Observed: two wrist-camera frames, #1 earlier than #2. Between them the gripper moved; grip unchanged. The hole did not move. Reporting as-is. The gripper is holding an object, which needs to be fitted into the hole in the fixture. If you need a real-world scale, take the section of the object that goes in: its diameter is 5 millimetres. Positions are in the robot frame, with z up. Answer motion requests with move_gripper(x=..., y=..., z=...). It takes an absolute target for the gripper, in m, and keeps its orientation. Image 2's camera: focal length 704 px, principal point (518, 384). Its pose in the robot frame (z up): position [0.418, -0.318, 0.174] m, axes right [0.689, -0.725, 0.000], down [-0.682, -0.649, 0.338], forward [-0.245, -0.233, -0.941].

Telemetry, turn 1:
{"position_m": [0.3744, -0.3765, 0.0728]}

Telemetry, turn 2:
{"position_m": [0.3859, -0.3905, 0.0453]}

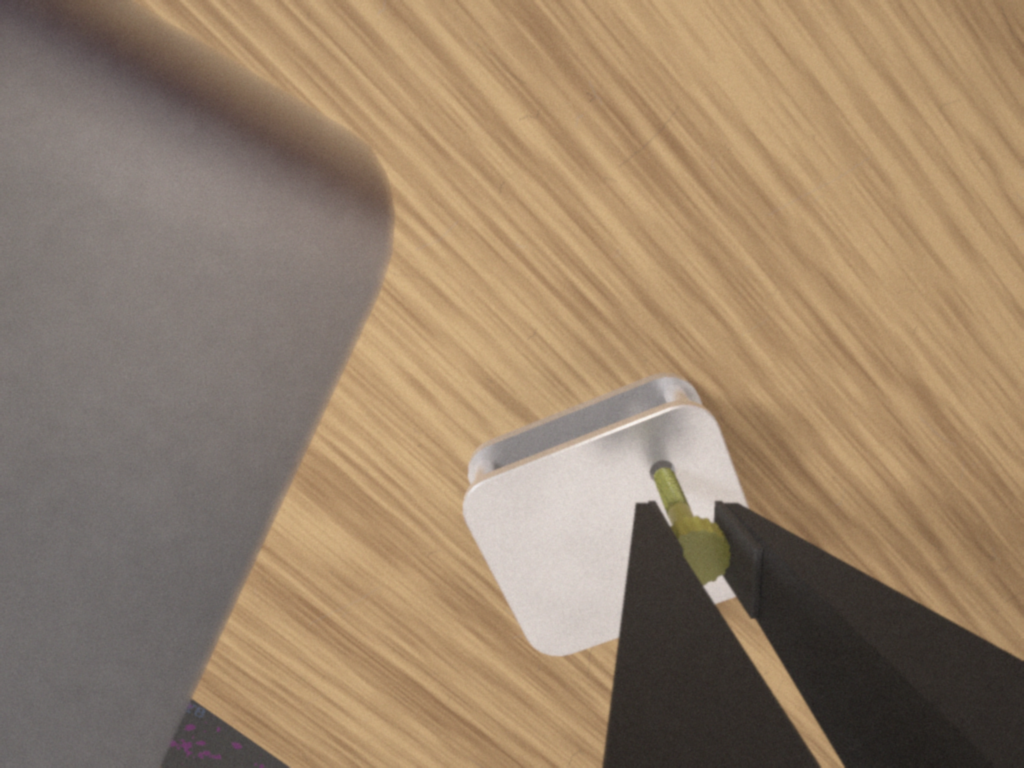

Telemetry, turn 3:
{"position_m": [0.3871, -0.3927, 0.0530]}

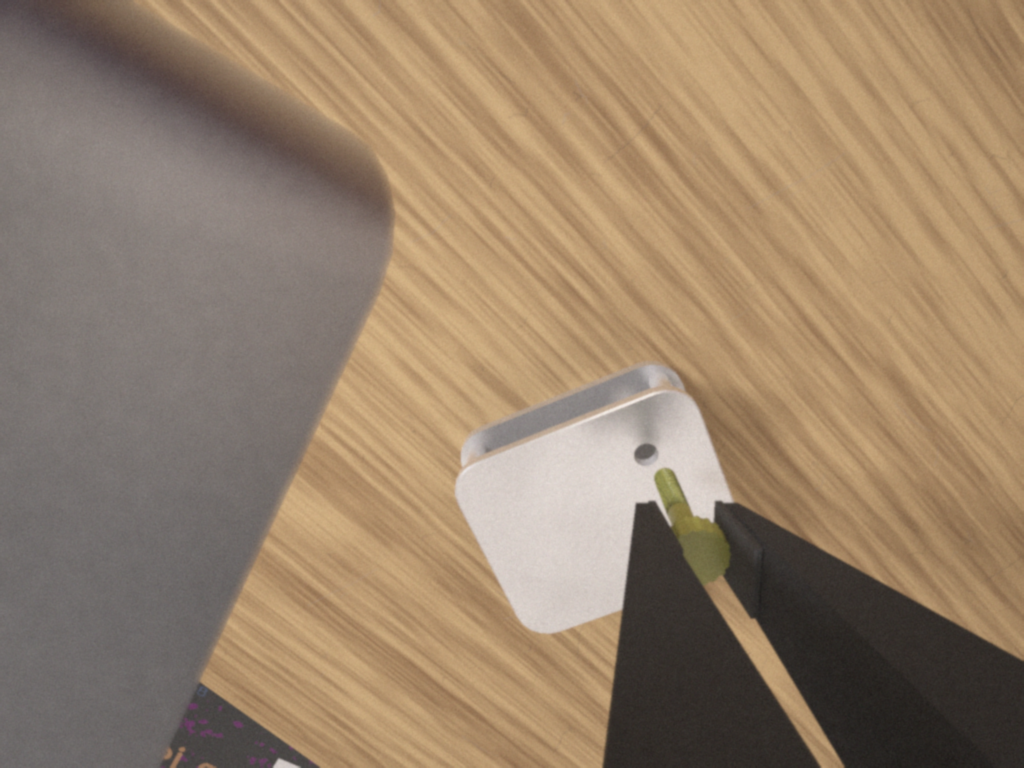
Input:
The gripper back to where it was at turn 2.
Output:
move_gripper(x=0.3859, y=-0.3905, z=0.0453)
